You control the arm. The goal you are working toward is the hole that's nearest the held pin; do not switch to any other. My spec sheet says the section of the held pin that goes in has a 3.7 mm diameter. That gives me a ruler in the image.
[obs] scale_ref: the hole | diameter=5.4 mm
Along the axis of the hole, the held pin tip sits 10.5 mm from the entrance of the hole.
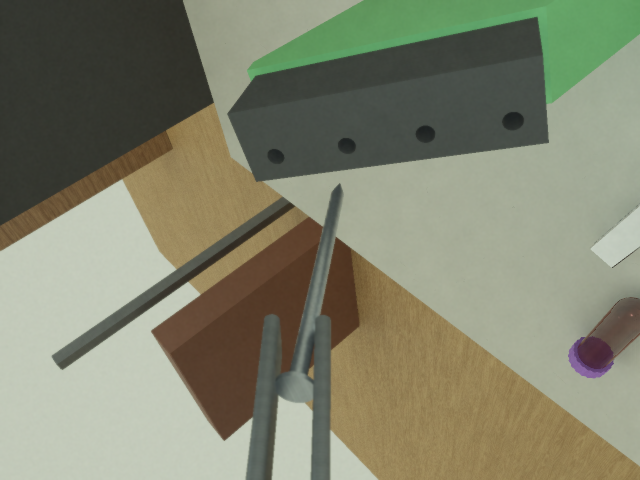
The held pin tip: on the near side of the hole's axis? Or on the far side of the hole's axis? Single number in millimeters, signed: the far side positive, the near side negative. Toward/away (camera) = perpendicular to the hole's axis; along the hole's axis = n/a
+5.9
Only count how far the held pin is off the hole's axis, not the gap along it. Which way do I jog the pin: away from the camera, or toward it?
toward
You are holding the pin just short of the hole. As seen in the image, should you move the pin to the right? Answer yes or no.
No
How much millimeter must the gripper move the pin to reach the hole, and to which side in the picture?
1.9 mm to the left
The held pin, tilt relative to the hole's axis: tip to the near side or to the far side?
far side
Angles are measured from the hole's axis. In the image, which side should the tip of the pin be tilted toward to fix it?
Right
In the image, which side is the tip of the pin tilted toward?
Left
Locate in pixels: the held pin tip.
[339, 184]
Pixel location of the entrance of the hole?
[346, 146]
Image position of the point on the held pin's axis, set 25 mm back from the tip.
[328, 237]
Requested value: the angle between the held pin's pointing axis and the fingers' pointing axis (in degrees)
8 degrees
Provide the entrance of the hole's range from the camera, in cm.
16.8 cm
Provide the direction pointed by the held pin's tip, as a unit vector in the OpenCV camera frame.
[0.14, -0.62, 0.77]
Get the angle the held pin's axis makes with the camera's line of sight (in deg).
33 degrees
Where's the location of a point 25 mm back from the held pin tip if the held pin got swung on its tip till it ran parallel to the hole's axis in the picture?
[319, 239]
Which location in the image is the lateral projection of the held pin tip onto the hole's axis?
[339, 165]
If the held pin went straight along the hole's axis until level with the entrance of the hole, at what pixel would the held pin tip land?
[347, 164]
